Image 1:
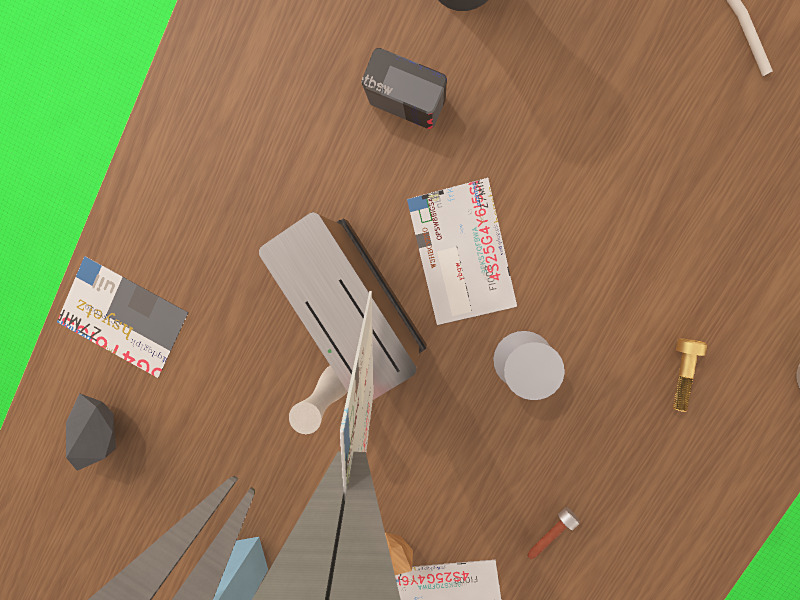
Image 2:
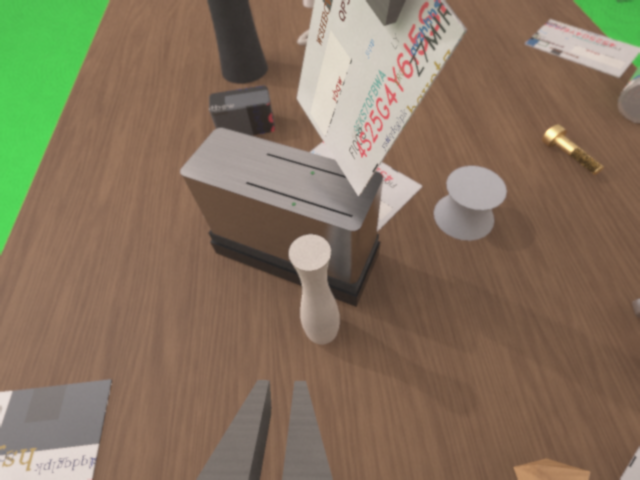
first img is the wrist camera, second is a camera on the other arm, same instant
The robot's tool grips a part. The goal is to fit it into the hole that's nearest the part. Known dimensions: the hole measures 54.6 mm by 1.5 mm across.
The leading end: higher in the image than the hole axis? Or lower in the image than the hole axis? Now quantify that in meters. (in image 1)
Lower, 0.006 m
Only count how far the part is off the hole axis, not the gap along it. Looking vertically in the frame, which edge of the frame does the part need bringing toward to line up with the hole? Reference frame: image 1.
The top edge
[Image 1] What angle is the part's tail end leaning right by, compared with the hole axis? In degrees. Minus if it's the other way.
4
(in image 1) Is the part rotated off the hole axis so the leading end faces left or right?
Left
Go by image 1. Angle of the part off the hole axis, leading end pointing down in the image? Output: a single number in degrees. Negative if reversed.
-20
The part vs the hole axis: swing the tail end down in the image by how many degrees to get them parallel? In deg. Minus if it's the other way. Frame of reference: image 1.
-20
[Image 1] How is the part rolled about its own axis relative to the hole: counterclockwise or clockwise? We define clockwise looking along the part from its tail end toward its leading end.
Clockwise
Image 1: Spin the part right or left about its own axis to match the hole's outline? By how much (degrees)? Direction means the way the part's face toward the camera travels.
Left, 34°
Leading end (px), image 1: [371, 344]
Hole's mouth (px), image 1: [369, 326]
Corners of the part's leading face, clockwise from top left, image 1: [369, 293], [371, 293], [373, 390], [371, 390]
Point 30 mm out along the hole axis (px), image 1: [358, 336]
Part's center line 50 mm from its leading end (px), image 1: [360, 418]
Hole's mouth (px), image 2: [315, 168]
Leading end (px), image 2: [327, 145]
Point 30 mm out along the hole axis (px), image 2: [310, 117]
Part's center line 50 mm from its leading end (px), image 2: [358, 60]
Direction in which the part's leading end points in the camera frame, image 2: [-0.19, 0.31, 0.93]
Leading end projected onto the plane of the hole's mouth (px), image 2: [329, 172]
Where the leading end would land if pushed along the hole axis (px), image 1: [376, 338]
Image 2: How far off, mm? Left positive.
-6 mm
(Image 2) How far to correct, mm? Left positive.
6 mm
